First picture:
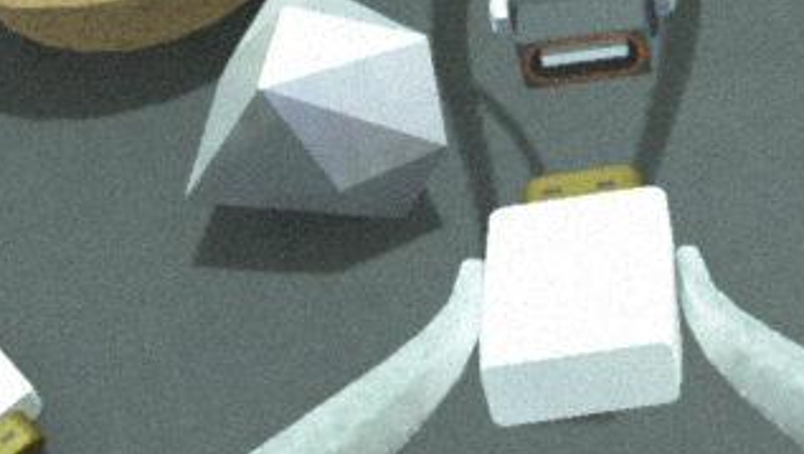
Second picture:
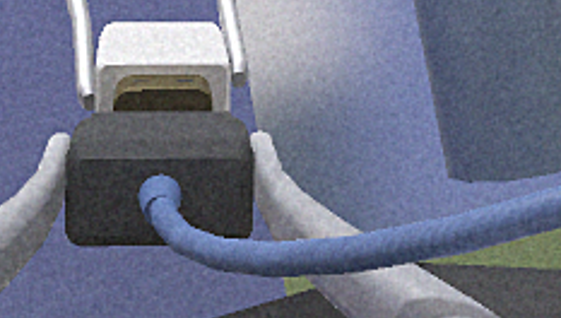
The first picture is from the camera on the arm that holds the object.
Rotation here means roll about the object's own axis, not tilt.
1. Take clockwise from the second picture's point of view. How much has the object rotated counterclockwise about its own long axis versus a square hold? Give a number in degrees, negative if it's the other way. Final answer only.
-8

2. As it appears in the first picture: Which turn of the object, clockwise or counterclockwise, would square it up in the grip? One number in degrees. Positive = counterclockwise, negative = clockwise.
-8
